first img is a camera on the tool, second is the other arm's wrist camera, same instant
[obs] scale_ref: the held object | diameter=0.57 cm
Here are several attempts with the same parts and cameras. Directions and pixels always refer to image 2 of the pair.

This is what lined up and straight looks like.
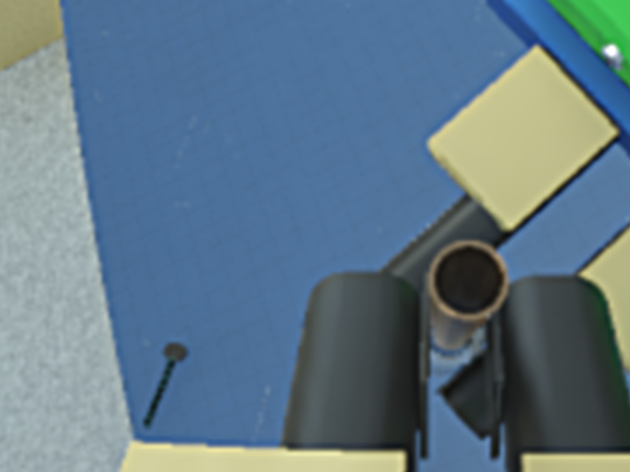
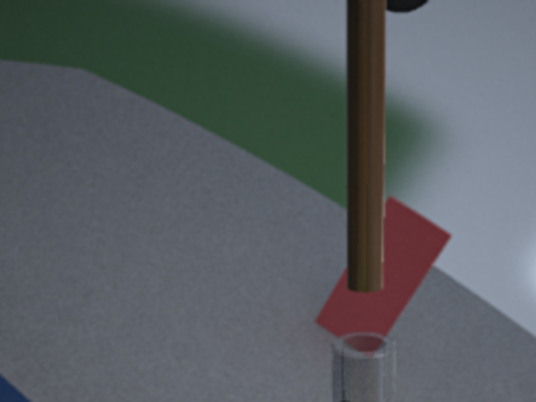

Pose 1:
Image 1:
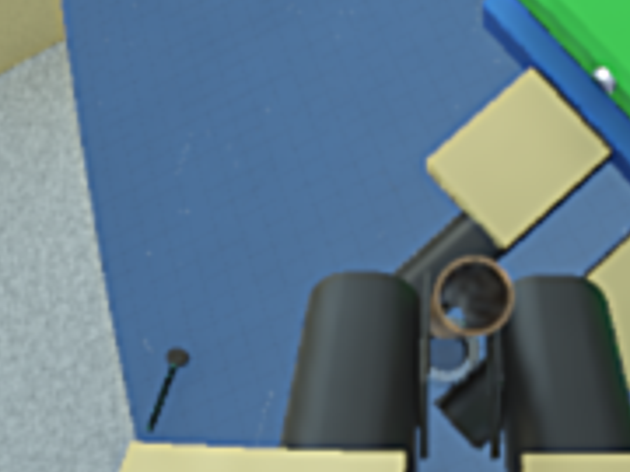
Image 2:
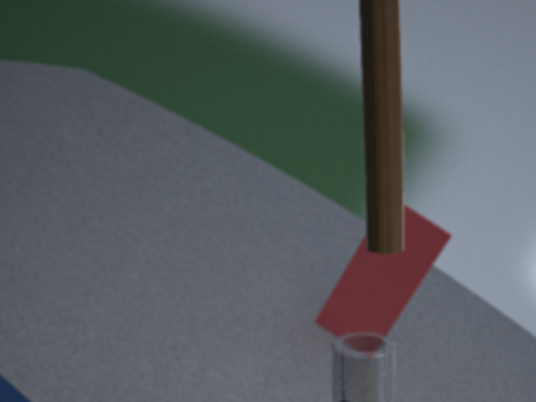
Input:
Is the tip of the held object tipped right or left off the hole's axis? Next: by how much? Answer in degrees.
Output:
1.9° right
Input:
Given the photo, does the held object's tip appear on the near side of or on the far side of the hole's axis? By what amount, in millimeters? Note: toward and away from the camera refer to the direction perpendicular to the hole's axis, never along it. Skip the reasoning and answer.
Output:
2 mm to the near side
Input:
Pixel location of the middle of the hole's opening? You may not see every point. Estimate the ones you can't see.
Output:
[363, 343]
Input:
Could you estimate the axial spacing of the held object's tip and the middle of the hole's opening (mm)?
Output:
17

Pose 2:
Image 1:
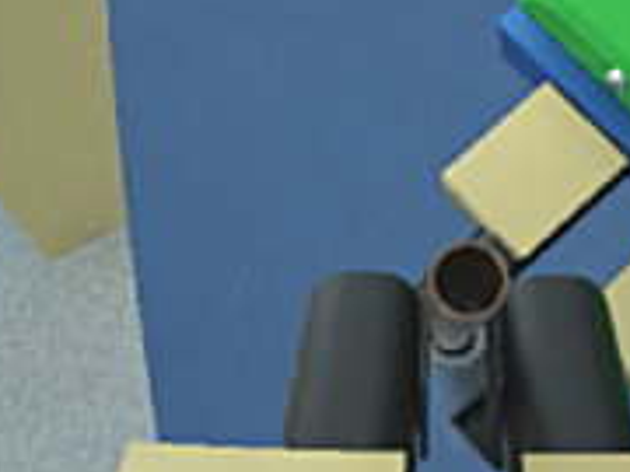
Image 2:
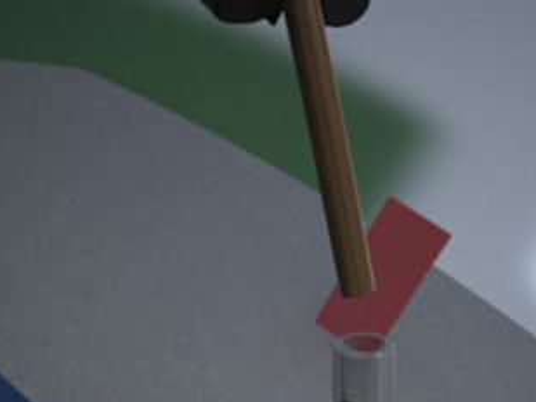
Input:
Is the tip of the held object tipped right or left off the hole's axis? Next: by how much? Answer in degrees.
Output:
10.6° right
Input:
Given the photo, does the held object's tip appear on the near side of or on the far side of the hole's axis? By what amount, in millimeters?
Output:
1 mm to the far side
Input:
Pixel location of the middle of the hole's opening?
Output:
[363, 343]
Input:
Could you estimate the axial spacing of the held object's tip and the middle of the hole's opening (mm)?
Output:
9

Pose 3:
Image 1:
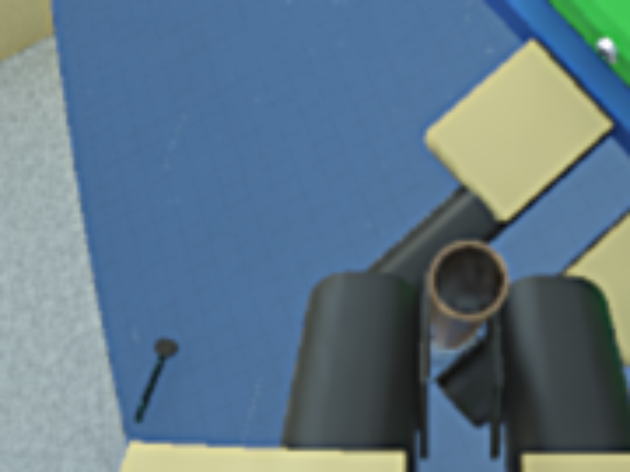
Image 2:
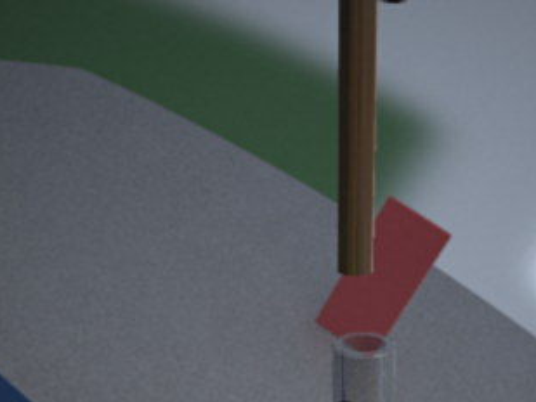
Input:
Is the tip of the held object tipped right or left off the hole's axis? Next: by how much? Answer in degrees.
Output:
0.5° left
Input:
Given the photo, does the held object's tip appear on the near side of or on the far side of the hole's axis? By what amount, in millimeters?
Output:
1 mm to the far side
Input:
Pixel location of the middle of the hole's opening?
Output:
[363, 343]
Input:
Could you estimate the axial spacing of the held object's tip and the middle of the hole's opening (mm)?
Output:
12

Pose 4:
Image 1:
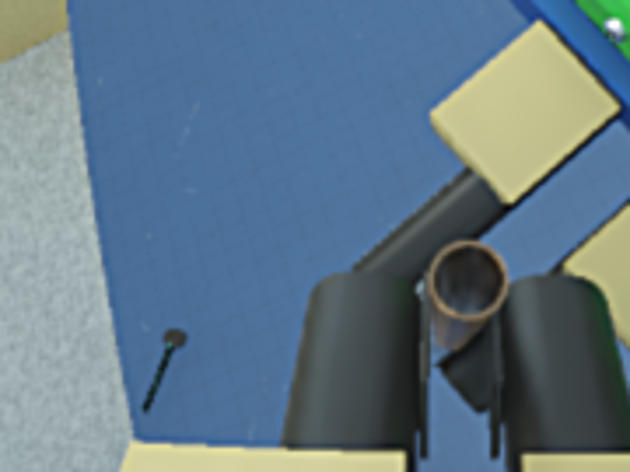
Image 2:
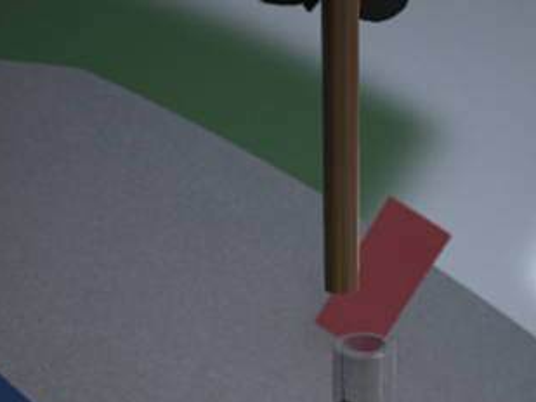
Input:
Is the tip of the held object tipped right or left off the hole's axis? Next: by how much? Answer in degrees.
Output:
0.0°
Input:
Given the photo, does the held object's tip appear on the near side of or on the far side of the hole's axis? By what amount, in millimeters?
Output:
3 mm to the far side
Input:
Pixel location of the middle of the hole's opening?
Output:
[363, 343]
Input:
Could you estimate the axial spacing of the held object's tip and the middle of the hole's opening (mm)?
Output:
9
